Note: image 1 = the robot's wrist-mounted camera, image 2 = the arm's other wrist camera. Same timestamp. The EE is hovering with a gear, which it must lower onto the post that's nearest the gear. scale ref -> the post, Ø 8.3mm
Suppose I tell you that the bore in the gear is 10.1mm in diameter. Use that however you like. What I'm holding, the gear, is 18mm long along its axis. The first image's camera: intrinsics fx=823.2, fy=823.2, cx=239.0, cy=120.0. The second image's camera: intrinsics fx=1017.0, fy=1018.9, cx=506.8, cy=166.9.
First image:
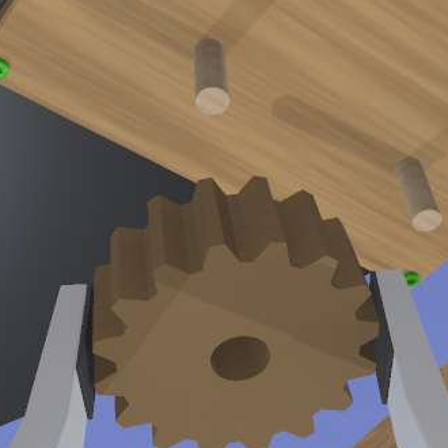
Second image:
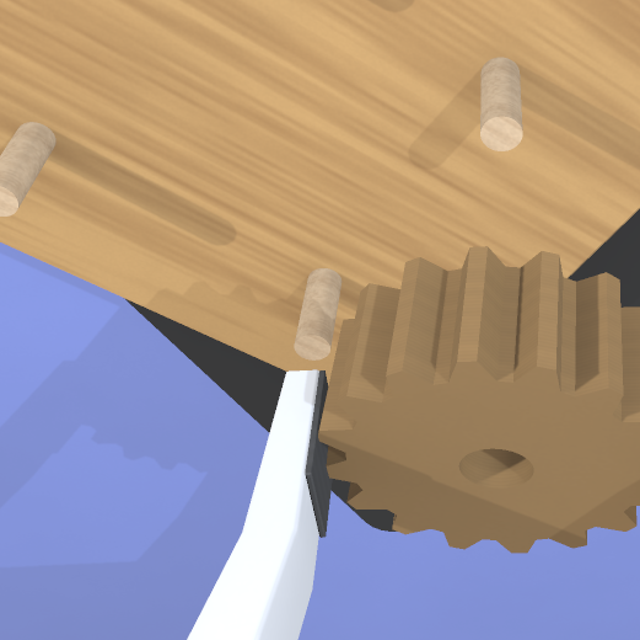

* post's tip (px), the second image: (501, 134)
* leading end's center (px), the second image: (504, 357)
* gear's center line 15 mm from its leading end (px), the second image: (497, 447)
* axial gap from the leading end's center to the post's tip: 58 mm

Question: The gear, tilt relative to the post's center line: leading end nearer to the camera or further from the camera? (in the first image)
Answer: further

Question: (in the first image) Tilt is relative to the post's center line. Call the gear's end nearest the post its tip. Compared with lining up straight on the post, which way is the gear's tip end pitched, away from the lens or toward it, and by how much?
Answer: Away from the lens, 7°
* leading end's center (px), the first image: (226, 285)
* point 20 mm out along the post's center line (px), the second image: (502, 197)
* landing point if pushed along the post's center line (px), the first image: (213, 102)

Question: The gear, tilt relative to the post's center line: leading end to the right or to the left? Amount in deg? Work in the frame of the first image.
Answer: left, 4°

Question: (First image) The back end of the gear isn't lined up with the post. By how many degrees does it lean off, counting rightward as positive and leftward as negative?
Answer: +4°
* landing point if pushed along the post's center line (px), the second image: (500, 132)
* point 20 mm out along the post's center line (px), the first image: (216, 153)
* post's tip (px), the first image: (212, 101)
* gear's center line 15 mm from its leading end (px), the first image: (237, 344)
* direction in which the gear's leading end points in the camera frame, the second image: [0.06, -0.69, 0.72]

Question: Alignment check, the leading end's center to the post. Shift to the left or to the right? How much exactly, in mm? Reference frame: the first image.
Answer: 0 mm

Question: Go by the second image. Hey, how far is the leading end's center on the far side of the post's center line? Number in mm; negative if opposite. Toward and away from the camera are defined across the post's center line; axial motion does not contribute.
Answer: 0
